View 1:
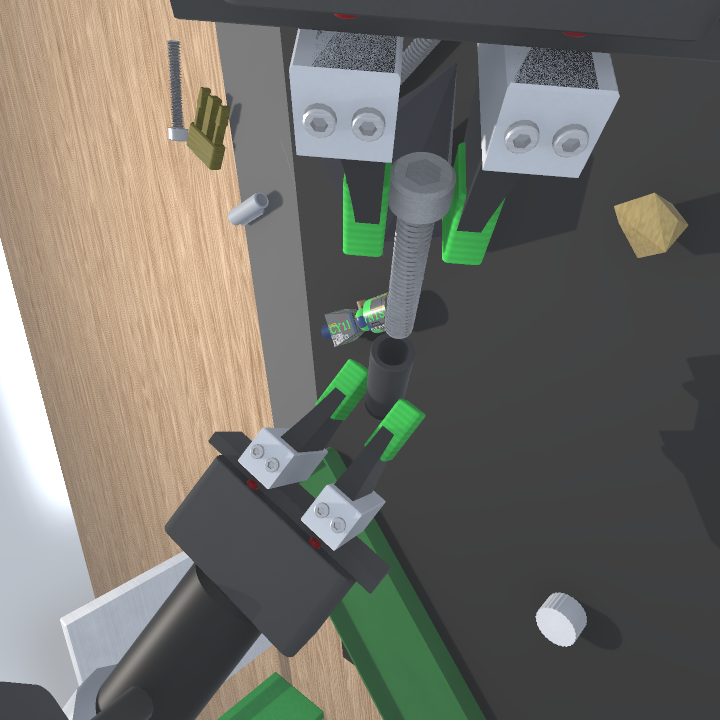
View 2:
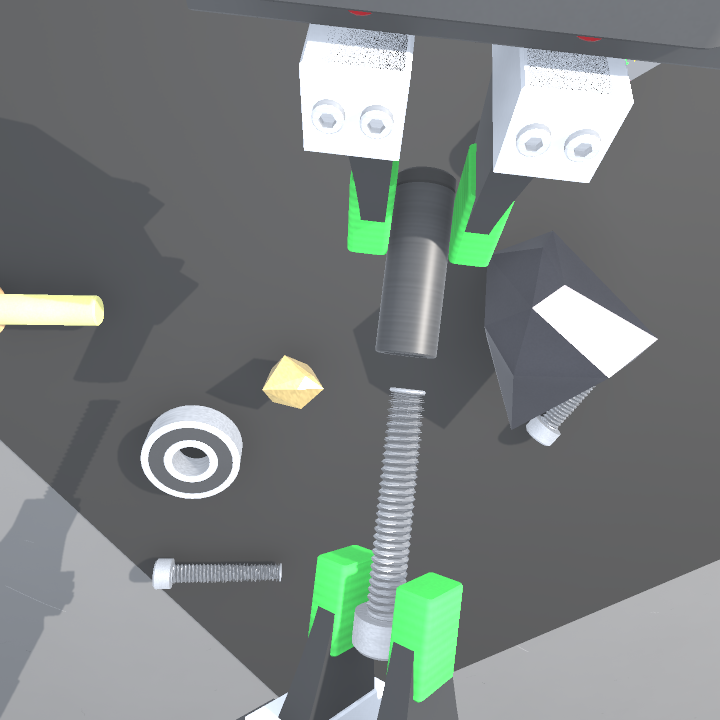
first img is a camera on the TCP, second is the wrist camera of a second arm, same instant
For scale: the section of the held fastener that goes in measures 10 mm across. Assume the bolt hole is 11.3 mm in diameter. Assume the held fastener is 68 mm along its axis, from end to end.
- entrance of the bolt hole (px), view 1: [392, 351]
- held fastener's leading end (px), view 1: [398, 327]
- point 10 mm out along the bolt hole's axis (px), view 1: [395, 337]
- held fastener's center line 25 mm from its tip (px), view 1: [405, 283]
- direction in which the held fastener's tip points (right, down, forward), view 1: [-0.02, 0.47, 0.88]
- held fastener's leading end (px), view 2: [407, 389]
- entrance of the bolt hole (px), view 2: [405, 354]
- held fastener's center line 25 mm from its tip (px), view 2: [397, 483]
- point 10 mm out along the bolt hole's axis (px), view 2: [401, 393]
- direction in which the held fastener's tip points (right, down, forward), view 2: [0.11, -0.99, 0.03]
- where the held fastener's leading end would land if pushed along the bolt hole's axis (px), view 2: [411, 356]
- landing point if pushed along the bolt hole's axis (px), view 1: [396, 340]
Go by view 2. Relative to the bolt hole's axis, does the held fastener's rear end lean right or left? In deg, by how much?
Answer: 1 deg right
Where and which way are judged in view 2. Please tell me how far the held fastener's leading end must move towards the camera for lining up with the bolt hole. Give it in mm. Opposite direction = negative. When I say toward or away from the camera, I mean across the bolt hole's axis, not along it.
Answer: 4.4
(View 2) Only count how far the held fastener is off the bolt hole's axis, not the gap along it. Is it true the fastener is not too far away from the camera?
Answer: No
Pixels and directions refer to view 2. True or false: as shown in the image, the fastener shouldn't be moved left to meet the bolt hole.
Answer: False
